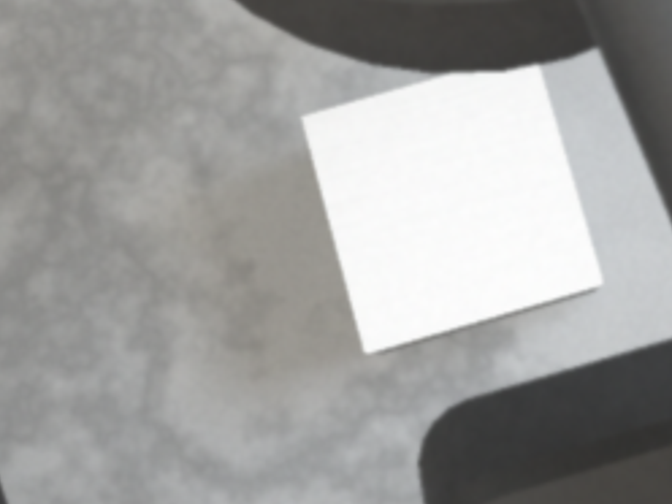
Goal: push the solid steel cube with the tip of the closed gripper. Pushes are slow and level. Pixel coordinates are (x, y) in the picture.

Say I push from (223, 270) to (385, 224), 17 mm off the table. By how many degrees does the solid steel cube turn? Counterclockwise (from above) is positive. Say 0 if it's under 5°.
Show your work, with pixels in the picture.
In the picture, it goes mostly right.
The center of mass is at (455, 209).
The push's line passes through the center of mass.
Pushing right, through the center of mass, slides it with almost no turn.
Answer: 0
